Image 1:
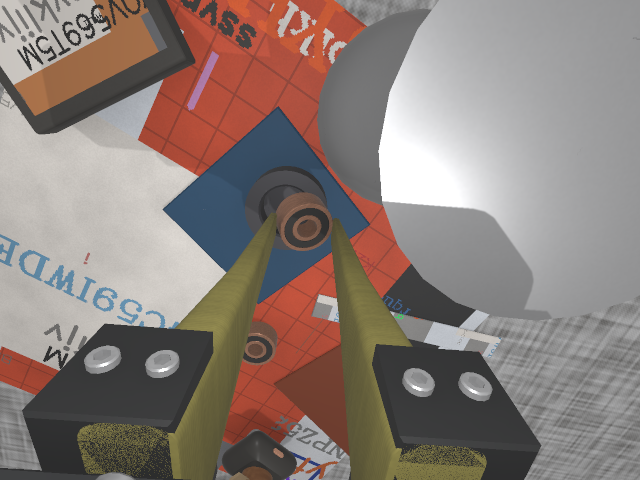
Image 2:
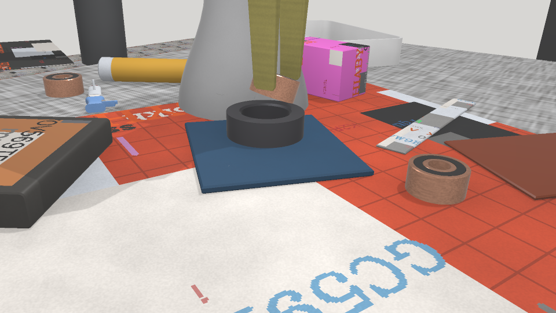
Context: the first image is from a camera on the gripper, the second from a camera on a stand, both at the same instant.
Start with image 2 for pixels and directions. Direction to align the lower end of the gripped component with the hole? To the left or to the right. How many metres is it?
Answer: Left, 0.0029 m

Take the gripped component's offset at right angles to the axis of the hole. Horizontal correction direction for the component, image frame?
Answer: left

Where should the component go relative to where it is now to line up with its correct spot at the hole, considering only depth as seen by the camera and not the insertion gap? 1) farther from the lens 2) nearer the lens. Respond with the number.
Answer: 2

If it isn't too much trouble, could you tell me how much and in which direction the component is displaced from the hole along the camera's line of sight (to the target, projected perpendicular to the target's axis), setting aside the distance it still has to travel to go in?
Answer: 6.6 mm away from the camera

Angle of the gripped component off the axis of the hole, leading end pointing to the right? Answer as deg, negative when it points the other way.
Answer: -17

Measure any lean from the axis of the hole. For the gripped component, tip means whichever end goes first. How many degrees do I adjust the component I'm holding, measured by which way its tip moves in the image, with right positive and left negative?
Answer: 17°

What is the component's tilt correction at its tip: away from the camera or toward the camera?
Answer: The tip needs 11° away from the camera.
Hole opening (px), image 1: x=286, y=212
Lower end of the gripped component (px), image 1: x=300, y=216
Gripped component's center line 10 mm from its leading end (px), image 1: x=306, y=226
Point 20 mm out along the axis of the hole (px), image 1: x=282, y=226
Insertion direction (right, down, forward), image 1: [0.01, -0.38, 0.92]
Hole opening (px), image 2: x=265, y=110
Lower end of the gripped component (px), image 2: x=271, y=95
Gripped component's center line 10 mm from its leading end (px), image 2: x=277, y=77
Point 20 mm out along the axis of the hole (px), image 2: x=266, y=72
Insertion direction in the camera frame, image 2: [-0.03, 0.92, 0.39]
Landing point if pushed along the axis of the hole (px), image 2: x=271, y=107
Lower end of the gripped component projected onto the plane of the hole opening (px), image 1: x=301, y=212
